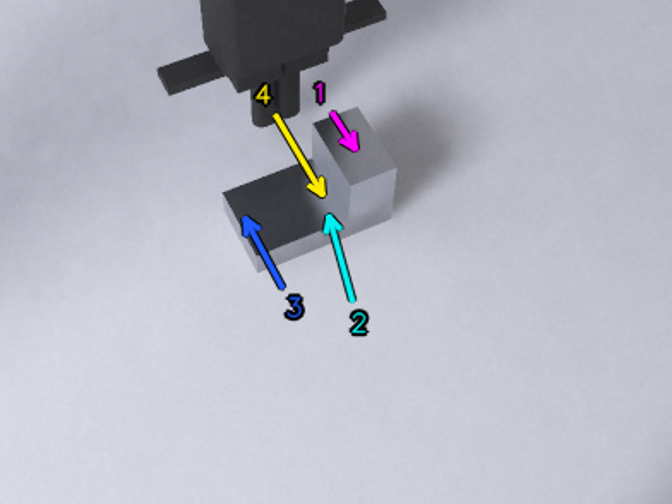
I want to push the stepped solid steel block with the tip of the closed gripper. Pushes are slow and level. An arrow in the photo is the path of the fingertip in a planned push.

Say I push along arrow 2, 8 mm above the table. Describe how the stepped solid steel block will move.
It slides along with almost no turn.

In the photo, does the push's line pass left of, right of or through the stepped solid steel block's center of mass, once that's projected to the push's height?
Through it

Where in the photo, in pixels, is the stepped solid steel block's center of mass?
(324, 189)

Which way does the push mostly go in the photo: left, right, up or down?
up

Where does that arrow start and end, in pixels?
From (352, 300) to (329, 216)
